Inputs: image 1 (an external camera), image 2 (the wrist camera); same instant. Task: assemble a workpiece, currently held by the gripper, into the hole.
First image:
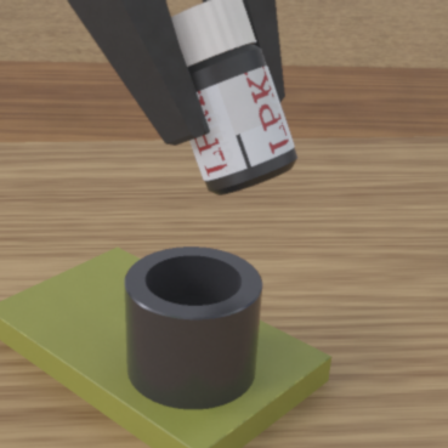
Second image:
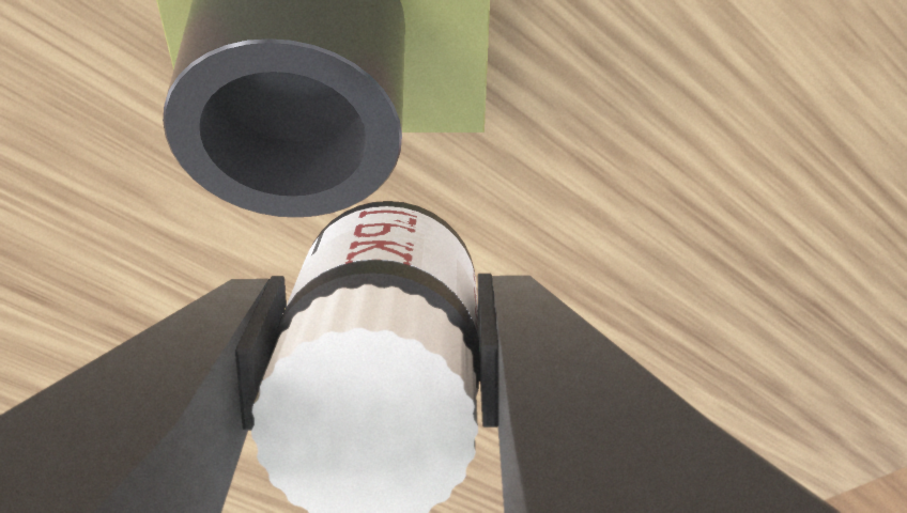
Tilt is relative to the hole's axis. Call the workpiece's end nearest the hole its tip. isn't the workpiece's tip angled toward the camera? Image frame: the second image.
no
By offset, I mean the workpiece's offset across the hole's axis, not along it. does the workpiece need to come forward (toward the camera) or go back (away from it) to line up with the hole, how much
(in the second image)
forward, 2.6 mm
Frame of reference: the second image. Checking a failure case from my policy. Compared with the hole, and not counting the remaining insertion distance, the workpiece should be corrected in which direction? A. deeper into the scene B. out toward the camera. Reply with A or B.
B
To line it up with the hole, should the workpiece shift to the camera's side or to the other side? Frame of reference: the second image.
the camera's side
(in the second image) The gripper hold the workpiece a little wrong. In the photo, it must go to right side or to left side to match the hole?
Left side
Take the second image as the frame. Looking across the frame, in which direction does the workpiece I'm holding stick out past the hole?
To the right.
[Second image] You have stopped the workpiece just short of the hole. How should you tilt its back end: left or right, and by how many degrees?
Right, 5°
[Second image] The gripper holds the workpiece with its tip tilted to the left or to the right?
The tip is tilted to the right.
